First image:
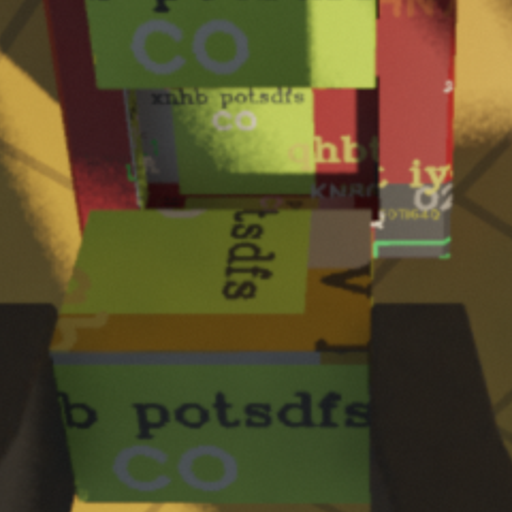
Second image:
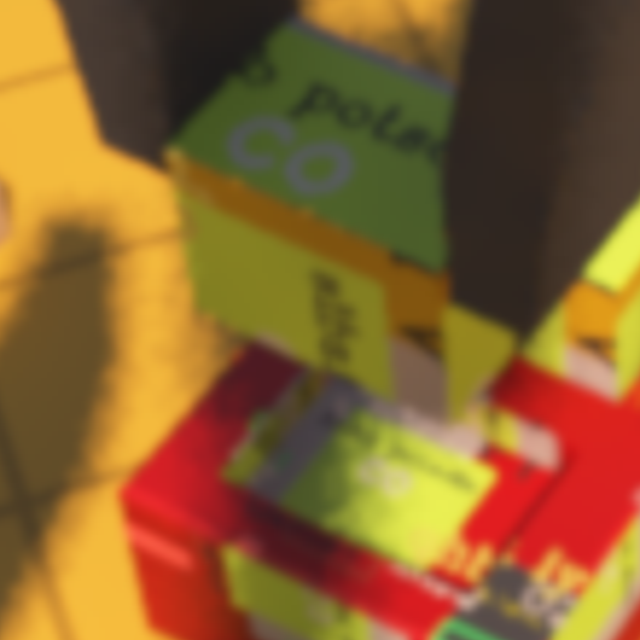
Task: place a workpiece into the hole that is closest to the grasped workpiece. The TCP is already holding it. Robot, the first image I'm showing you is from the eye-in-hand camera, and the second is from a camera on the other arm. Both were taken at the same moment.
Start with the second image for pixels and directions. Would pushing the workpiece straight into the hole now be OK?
Yes. It's lined up and straight, so guide it straight in.
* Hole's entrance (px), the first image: (256,151)
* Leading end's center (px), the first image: (236,285)
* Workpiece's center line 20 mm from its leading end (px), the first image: (219,418)
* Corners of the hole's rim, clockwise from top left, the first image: (124,76), (379,75), (380,221), (142,222)
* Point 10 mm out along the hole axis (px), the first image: (250,199)
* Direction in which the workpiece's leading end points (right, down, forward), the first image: [0.01, -0.60, 0.80]
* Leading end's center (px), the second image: (380,298)
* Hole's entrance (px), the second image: (401,462)
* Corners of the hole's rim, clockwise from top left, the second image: (337,336), (581,450), (471,600), (219,475)
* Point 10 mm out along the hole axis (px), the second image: (395,400)
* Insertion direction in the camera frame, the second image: [-0.01, 0.69, 0.72]
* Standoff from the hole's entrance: 25 mm
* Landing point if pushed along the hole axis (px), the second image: (397,463)
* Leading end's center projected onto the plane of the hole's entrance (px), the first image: (254,153)
